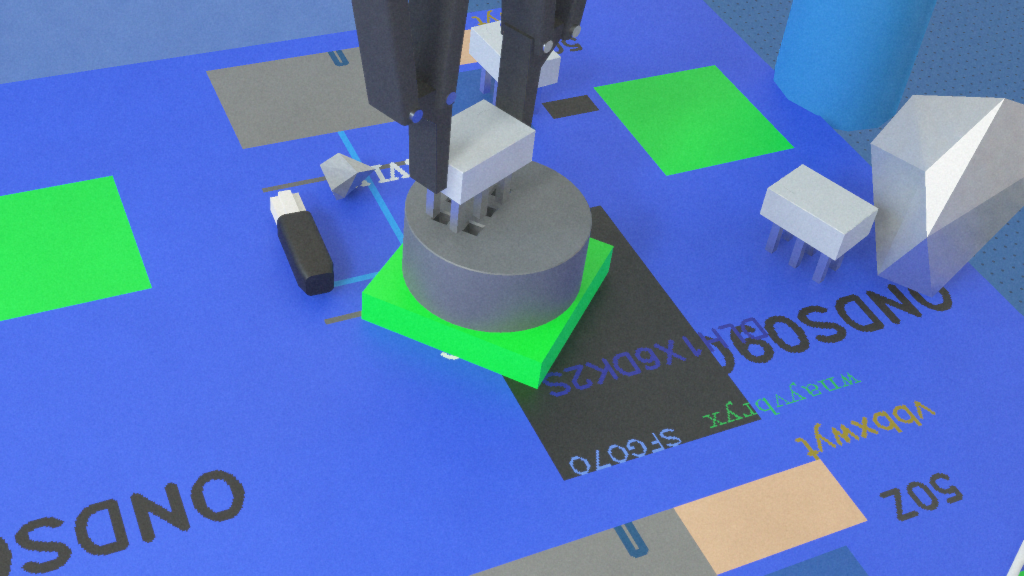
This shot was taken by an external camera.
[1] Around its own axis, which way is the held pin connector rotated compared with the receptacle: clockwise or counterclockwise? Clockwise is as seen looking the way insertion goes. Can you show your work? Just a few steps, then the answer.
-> Across its lower end, its midline runs from (452, 196) to (483, 217)
Matched to the receptacle, that would run from (448, 200) to (486, 213)
So it's rolled about 18° clockwise
Final answer: clockwise
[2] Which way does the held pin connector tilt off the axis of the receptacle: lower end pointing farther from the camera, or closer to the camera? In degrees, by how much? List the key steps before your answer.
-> Lower end at (467, 206)
30 mm back along its center line: (473, 140)
If it were straight, that would be at (473, 140)
The difference has a component of 0.0 px farther from the camera
At about 1.71 px/mm, that's 0.0 / 1.71 = 0.0 mm
Its tail end leans asin(0.0 / 30) = 0° that way
Final answer: 0°
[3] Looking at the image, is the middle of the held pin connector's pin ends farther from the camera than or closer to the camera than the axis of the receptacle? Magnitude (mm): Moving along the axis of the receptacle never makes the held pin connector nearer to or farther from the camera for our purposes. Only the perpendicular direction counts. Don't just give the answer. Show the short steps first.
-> Lower end at (467, 206), receptacle at (472, 204)
Gap along the axis ≈ 1.5 mm
Pushed straight in, it lands at (467, 210)
Its miss has a component of 6.4 px closer to the camera
Scale that way ≈ 1.73 px/mm
Offset = 6.4 / 1.73 = 3.7 mm
Final answer: closer, 3.7 mm
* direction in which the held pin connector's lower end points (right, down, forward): [-0.09, 0.73, 0.68]
